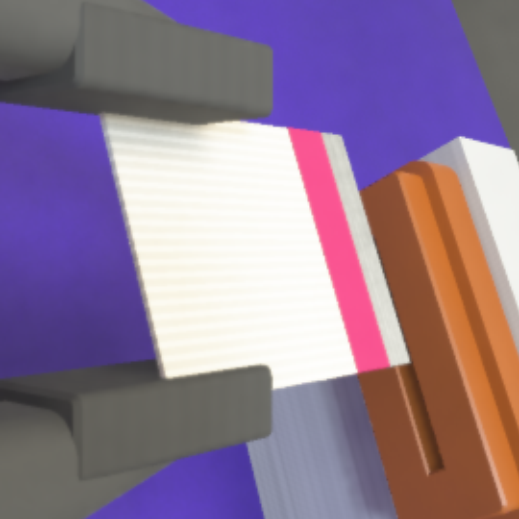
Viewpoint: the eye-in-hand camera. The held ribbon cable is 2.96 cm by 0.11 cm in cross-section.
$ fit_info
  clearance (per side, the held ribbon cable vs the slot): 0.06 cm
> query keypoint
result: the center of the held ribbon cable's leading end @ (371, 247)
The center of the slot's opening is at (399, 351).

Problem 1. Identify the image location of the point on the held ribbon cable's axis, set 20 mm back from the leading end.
(257, 247)
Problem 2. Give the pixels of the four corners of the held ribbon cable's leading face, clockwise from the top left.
(335, 140), (341, 136), (409, 361), (402, 363)
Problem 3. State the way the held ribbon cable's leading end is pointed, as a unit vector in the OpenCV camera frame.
[0.62, 0.01, 0.79]
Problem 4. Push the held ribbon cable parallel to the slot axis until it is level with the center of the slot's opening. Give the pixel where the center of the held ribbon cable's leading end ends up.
(406, 249)
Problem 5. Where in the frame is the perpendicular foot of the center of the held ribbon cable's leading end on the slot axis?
(364, 354)
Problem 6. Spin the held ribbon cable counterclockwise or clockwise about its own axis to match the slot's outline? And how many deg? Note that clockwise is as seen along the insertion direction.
2° counterclockwise
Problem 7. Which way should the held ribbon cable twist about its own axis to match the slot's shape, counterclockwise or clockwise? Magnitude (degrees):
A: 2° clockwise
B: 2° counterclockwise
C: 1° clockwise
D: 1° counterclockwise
B
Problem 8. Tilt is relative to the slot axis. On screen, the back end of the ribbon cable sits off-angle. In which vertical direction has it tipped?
Down
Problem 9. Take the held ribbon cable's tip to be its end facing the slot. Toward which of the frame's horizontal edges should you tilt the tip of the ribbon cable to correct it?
Toward the bottom edge
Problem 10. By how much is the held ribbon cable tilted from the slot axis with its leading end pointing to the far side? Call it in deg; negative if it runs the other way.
1
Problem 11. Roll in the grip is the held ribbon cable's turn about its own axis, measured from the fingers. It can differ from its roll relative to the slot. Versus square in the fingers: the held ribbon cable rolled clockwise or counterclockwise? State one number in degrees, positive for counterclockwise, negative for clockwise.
21
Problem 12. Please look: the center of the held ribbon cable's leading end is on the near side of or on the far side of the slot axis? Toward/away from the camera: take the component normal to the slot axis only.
Near side
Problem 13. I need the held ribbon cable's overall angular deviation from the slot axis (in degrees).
3
